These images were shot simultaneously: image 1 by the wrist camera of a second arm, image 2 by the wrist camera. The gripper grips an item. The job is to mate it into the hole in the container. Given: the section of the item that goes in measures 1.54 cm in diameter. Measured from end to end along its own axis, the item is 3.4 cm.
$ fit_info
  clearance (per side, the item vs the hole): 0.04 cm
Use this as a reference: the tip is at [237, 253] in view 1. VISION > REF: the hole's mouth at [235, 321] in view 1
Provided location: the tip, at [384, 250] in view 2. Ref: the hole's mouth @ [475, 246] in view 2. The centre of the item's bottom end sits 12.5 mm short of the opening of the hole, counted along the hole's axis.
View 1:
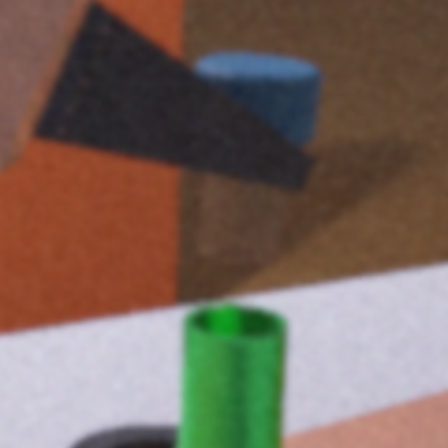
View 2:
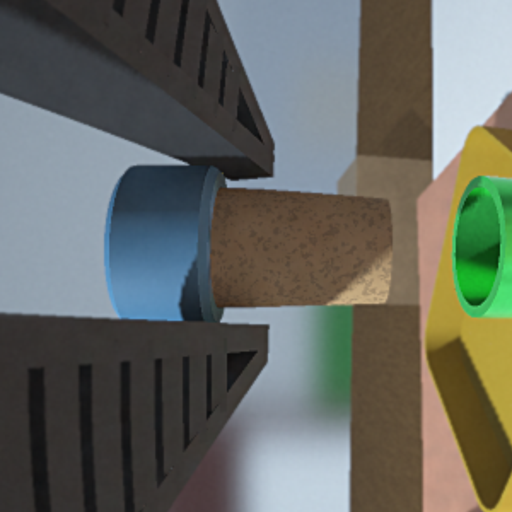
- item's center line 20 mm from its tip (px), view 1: [250, 143]
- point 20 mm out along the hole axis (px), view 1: [238, 215]
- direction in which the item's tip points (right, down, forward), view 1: [-0.06, 0.95, 0.31]
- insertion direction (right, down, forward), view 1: [0.03, 0.94, 0.35]
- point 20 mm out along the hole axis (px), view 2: [328, 239]
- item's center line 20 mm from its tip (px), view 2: [231, 247]
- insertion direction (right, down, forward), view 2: [0.98, 0.02, 0.20]
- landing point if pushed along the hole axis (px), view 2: [474, 255]
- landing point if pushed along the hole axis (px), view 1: [234, 319]

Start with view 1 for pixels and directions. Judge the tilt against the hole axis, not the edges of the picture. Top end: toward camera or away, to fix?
toward

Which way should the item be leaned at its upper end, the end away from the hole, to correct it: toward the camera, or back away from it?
Toward the camera

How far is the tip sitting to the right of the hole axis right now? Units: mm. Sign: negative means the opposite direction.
-0.1

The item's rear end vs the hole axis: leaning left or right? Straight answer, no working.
right

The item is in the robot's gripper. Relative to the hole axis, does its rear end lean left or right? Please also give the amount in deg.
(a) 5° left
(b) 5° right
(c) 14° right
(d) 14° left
b

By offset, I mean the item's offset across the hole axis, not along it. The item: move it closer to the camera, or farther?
Closer

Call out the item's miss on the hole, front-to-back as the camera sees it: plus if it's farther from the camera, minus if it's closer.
+1.2 mm
